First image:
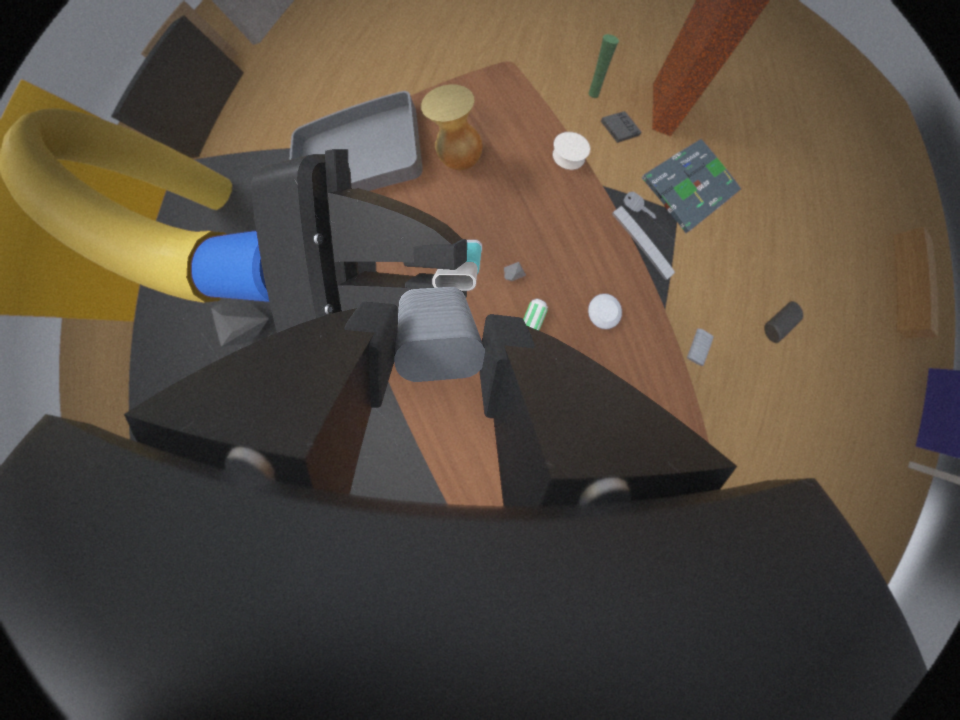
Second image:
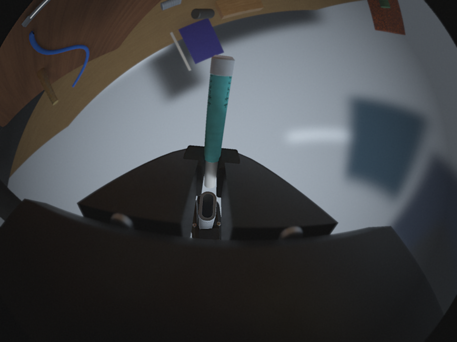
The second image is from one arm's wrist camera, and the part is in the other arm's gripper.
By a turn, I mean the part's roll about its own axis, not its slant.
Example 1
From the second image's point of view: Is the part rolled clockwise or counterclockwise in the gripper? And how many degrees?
Clockwise, 8°
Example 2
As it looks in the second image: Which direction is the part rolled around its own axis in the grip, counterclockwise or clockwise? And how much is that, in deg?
Clockwise, 8°
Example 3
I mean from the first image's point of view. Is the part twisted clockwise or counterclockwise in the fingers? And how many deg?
Counterclockwise, 8°
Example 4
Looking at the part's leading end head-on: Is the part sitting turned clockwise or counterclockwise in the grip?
Clockwise
